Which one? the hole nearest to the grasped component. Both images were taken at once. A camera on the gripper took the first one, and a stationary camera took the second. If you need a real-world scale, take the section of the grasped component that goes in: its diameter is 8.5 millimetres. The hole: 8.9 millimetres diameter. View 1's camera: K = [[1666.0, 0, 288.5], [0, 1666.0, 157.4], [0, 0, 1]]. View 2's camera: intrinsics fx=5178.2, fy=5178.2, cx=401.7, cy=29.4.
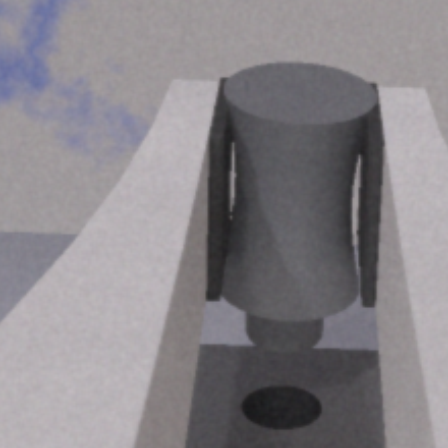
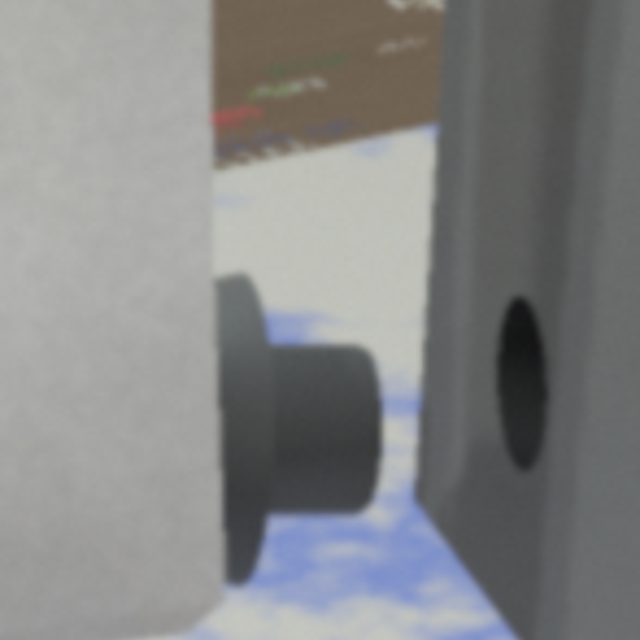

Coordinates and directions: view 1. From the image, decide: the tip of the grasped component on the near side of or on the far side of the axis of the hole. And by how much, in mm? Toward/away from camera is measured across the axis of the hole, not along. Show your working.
View 1: leading end at (283, 333), hole at (281, 407)
View 2: leading end at (363, 429), hole at (521, 383)
Let g be the gap along the axis, d the offset away from view 1's camera, and s the offset to the right in view 1
s ≈ 0.0 mm
In view 1 it looks 8.0 mm out along the axis: 0.84 g + 0.54 d = 8.0
In view 2 it looks 2.0 mm across the axis (down is positive): 0.94 d - 0.34 s = 2.0
Solving: g = 8.2 mm, d = 2.1 mm
Answer: 2.1 mm to the far side
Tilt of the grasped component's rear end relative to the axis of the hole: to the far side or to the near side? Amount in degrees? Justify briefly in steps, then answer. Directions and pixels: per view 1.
If it were straight, the grasped component would be seen about 60° from end-on
It's seen about 58° from end-on
Its rear end leans 60 - 58 = 2° to the near side, so its leading end points to the far side
Answer: 2° to the near side
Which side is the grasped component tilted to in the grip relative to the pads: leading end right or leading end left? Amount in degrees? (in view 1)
2° left
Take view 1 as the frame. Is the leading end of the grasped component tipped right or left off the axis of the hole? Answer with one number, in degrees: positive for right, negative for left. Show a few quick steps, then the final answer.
Leading end at (283, 333)
20 mm back along its center line: (295, 169)
If it were straight, that would be at (289, 166)
The difference has a component of 5.7 px right
At about 9.62 px/mm, that's 5.7 / 9.62 = 0.6 mm
Its rear end leans asin(0.6 / 20) = 2° that way, so its leading end points left
Answer: -2
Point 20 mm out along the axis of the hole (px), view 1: (287, 245)
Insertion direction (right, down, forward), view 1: [-0.03, 0.91, 0.41]
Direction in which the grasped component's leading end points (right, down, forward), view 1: [-0.06, 0.90, 0.44]
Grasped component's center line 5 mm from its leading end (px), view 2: (266, 429)
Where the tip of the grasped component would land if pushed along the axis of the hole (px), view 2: (519, 424)
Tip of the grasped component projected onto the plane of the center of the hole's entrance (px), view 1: (281, 396)
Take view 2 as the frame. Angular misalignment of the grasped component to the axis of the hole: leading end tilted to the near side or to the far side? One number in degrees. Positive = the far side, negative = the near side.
-1
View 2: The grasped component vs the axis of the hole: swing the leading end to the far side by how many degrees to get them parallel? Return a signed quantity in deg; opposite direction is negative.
+1
